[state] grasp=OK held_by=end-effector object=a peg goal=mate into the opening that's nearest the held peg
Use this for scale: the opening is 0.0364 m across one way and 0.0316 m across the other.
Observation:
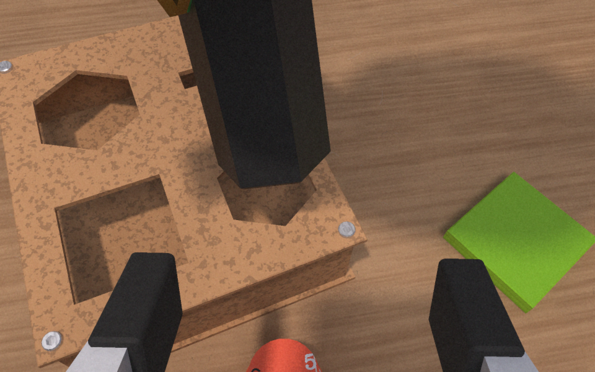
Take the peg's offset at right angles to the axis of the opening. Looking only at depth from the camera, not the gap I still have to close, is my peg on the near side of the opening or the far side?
It's on the near side.
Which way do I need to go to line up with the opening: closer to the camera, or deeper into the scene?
Deeper into the scene.
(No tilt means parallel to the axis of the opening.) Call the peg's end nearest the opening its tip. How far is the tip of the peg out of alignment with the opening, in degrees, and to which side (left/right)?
7.6 degrees, right
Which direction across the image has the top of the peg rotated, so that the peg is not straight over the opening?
Left
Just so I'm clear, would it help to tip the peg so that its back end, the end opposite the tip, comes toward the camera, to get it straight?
Yes
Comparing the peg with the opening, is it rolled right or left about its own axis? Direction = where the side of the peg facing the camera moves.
Right
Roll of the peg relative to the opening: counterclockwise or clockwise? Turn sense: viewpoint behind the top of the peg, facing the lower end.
Counterclockwise
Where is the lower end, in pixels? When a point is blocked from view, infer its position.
(274, 161)
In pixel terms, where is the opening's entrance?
(266, 184)
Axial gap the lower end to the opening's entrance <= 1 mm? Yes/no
No
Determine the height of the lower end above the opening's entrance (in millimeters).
28.4 mm
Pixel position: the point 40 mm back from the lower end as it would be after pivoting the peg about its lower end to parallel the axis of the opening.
(271, 67)
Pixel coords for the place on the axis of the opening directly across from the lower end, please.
(263, 137)
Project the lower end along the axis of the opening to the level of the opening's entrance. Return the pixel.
(276, 206)
